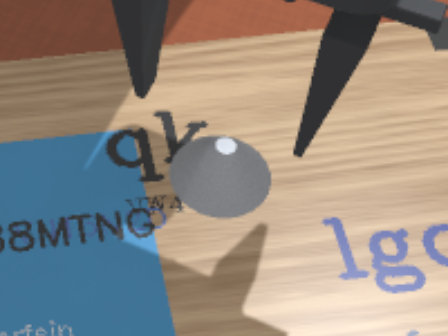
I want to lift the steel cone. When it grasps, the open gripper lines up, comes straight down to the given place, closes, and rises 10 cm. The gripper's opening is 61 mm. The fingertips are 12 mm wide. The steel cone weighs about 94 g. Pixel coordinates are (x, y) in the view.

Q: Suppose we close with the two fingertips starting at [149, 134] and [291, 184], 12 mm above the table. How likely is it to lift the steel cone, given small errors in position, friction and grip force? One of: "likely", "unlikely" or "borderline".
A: unlikely
